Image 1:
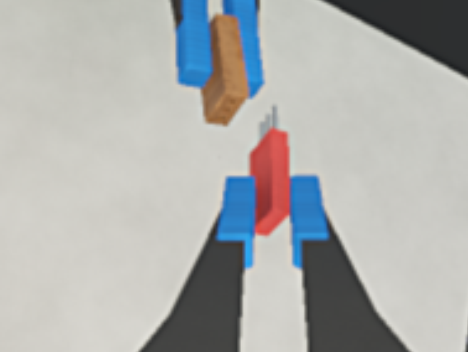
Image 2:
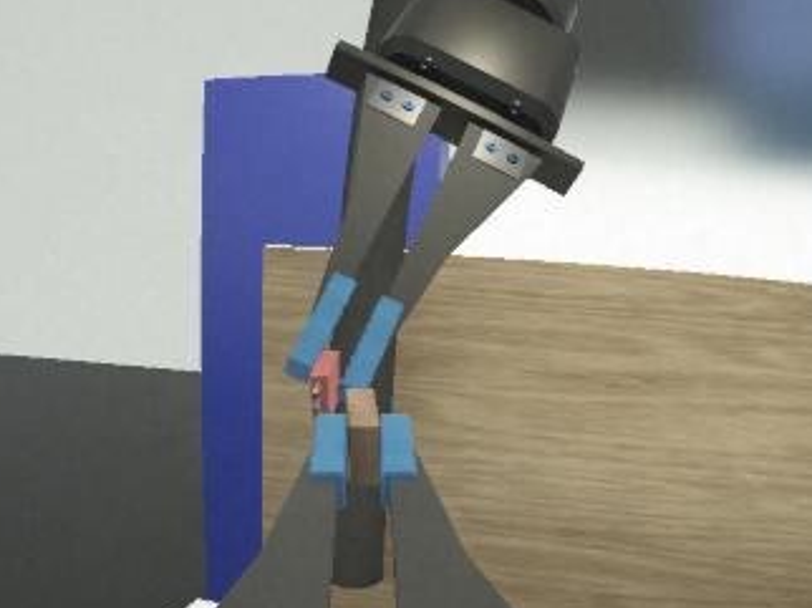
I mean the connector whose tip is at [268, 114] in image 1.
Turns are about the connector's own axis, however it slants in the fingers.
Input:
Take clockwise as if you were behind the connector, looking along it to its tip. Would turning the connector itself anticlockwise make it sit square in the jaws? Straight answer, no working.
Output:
yes

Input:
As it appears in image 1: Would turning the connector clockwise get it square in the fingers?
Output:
no

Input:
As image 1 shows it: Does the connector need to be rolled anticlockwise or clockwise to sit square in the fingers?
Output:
anticlockwise

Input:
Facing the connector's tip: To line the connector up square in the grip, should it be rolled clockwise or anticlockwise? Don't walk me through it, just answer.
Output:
clockwise
